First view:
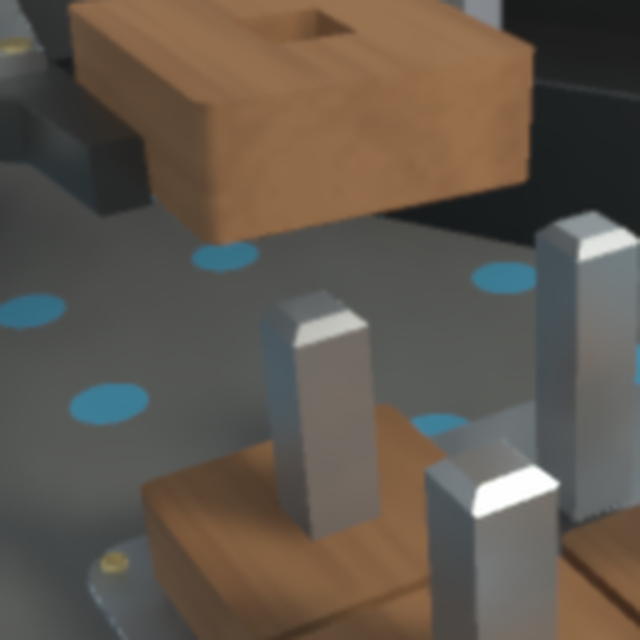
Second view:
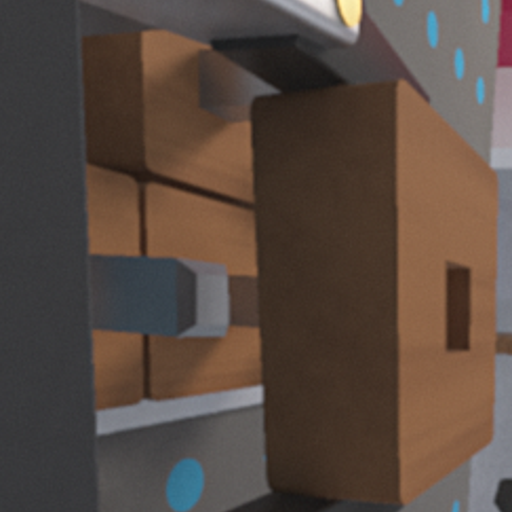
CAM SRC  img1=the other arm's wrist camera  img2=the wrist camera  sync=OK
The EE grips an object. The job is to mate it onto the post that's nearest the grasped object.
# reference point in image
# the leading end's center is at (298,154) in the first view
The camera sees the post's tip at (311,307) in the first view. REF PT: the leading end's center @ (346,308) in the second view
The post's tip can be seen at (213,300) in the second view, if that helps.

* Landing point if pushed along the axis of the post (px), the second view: (213,300)
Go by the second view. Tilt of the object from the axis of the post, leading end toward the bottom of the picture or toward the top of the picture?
Down
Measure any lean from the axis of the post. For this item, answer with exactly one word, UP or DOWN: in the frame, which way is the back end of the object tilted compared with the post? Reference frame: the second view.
UP
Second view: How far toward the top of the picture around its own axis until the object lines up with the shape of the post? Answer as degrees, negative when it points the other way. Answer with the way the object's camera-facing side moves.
0
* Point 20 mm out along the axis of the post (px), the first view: (300,173)
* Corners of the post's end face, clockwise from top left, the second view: (196,273), (228,277), (228,324), (197,324)
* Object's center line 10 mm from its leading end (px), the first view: (296,80)
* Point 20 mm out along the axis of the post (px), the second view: (328,307)
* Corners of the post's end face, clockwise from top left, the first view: (276,303), (323,290), (347,310), (299,325)
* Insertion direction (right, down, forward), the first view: [0.03, 0.85, 0.52]
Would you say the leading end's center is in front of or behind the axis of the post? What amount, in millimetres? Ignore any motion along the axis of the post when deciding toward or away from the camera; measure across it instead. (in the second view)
0.1 mm behind
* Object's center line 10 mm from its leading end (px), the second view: (410,308)
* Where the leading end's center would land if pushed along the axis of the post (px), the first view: (312,307)
